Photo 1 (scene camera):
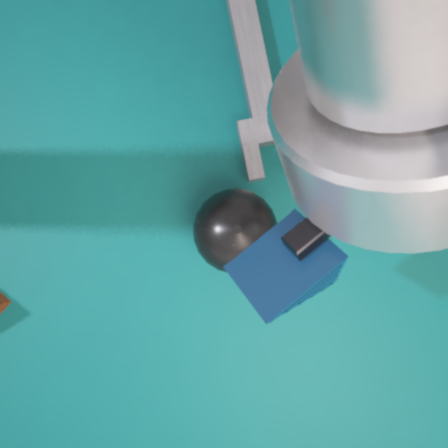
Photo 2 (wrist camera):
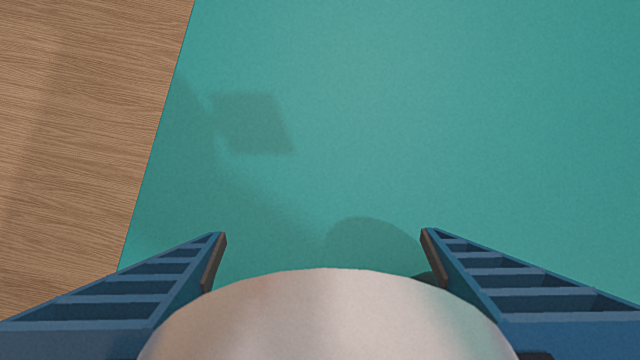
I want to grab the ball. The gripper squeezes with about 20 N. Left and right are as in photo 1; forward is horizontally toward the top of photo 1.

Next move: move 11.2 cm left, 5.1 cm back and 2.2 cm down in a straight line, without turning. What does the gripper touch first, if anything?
Nothing
